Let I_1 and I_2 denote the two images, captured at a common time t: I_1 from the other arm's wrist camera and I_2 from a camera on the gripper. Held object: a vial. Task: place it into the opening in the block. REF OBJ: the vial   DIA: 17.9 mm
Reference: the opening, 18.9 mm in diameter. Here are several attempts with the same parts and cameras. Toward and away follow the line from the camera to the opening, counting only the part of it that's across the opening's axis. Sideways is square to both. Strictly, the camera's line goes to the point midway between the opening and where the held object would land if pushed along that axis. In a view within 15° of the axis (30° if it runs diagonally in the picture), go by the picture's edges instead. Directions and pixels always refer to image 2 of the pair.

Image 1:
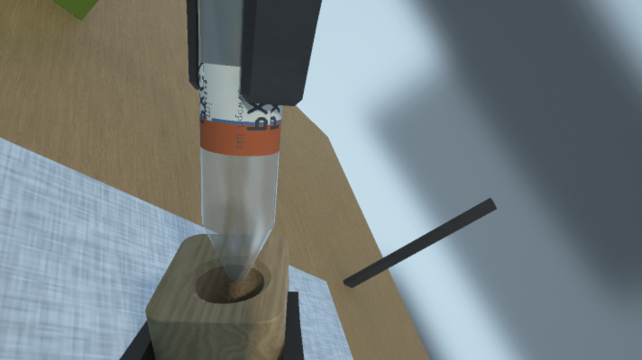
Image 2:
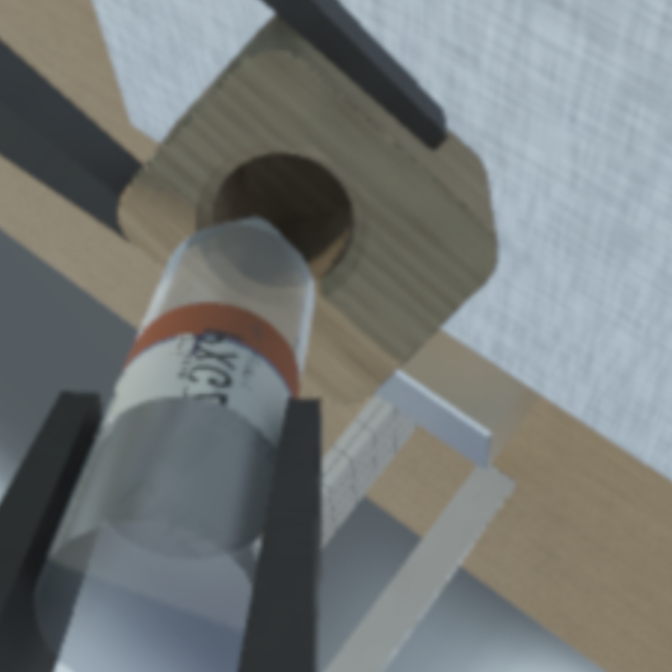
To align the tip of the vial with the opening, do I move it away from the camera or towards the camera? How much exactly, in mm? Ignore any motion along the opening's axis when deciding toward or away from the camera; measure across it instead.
Towards, 2 mm

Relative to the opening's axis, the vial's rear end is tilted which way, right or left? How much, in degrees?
Right, 2 degrees

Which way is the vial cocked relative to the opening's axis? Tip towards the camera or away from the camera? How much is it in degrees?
Towards, 5 degrees

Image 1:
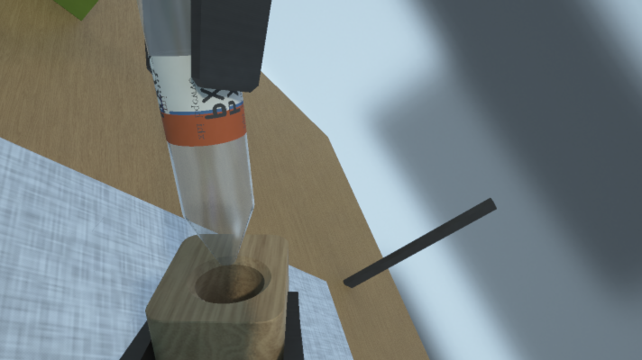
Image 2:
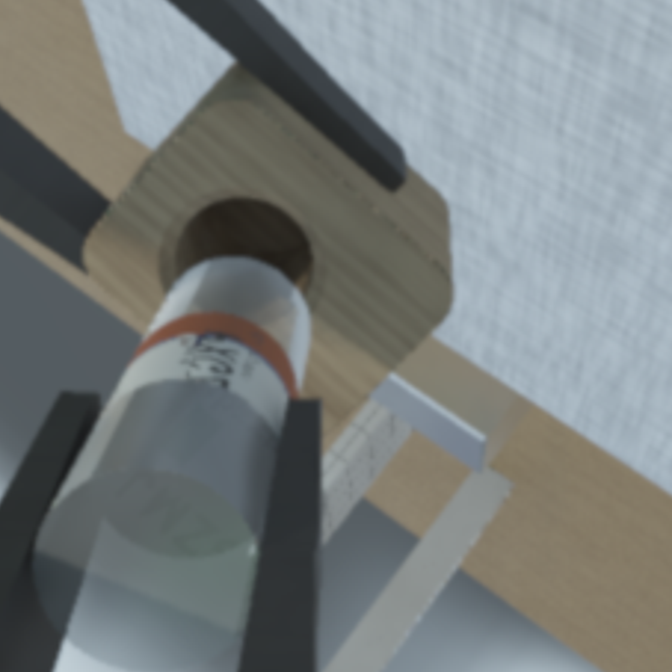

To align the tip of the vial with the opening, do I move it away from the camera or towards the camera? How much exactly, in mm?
0 mm

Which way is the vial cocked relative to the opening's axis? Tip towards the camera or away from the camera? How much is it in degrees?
Away, 4 degrees

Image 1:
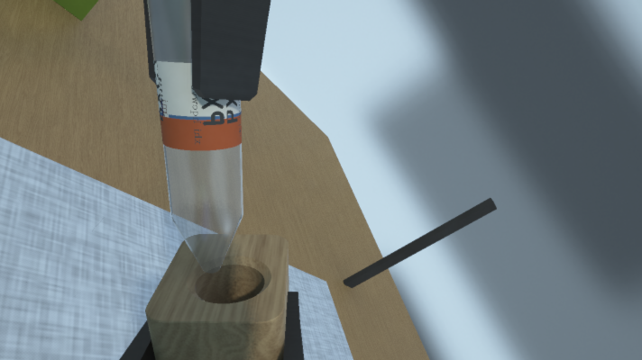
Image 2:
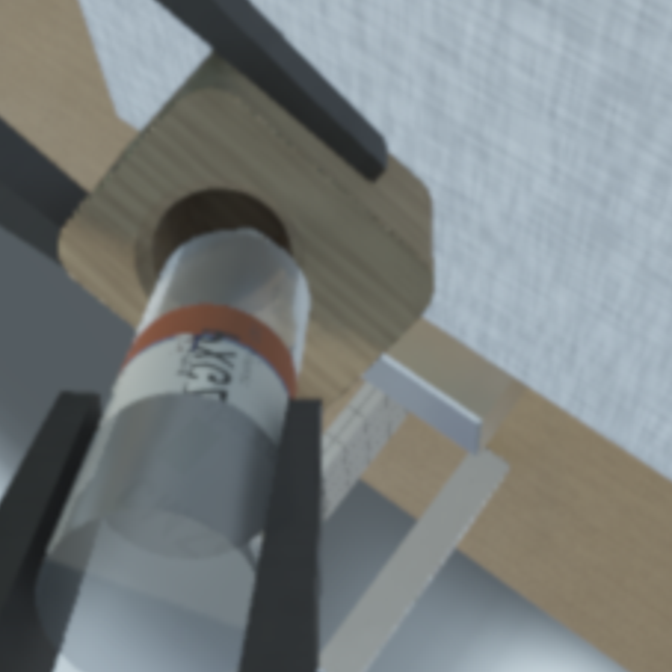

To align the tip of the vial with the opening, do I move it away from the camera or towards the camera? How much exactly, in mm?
Away, 4 mm

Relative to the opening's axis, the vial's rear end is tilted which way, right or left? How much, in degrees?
Right, 2 degrees

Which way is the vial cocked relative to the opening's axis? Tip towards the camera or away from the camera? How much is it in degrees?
Towards, 2 degrees

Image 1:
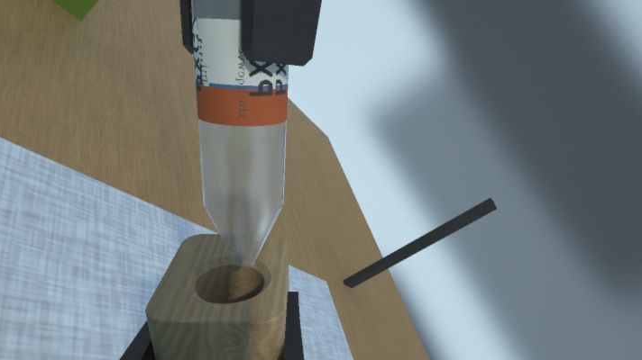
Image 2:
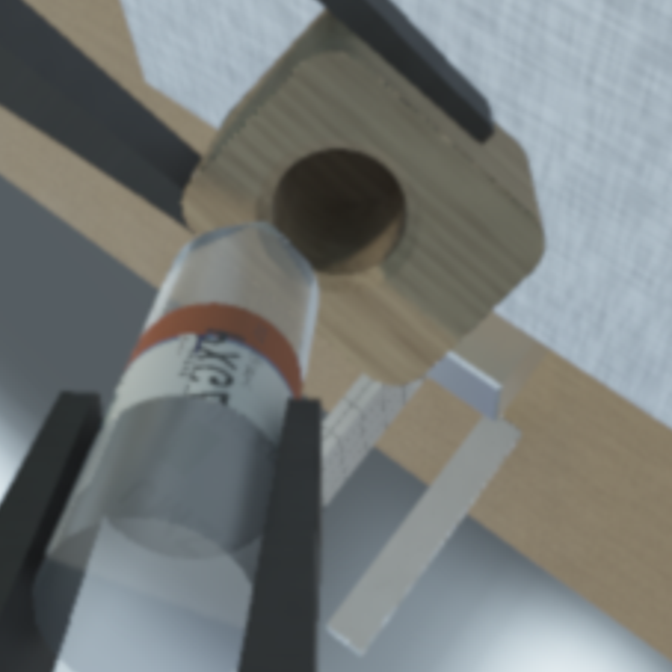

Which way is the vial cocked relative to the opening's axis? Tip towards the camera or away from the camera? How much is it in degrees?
Towards, 3 degrees
